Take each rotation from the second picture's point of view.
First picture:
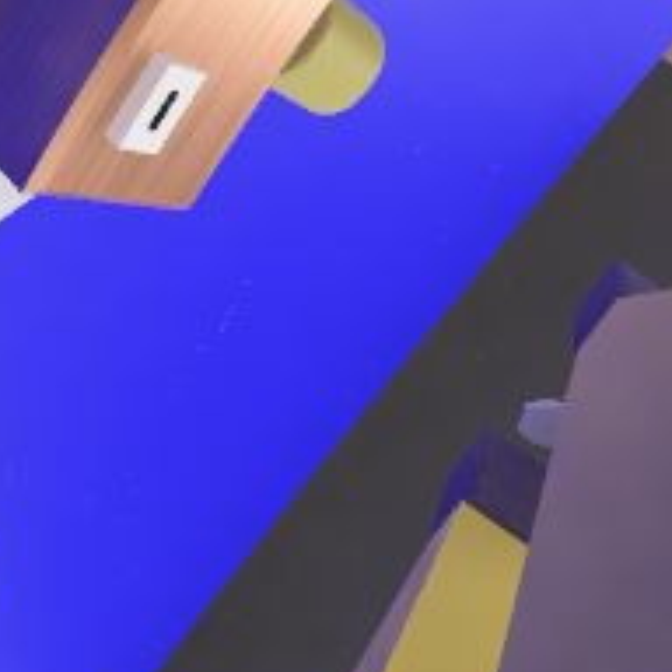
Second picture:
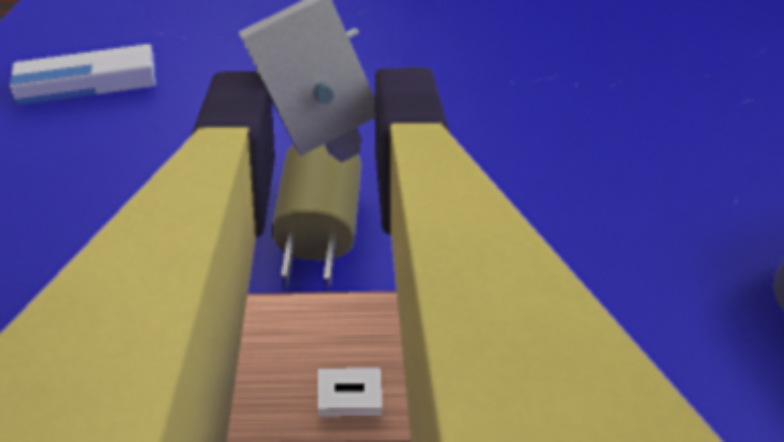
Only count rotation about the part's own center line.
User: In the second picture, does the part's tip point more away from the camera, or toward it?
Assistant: Away
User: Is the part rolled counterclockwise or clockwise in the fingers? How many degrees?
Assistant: 15 degrees counterclockwise
